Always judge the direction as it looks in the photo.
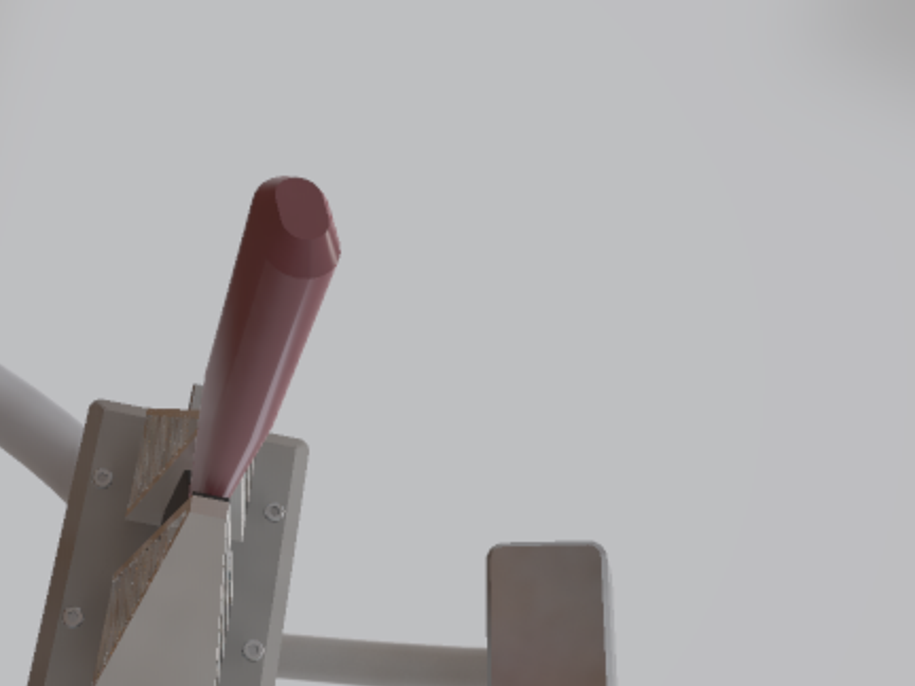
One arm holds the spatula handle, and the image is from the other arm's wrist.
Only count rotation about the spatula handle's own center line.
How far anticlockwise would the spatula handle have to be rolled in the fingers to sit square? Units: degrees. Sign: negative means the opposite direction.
-19.4

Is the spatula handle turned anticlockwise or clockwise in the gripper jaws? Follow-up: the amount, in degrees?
Anticlockwise, 19.4 deg
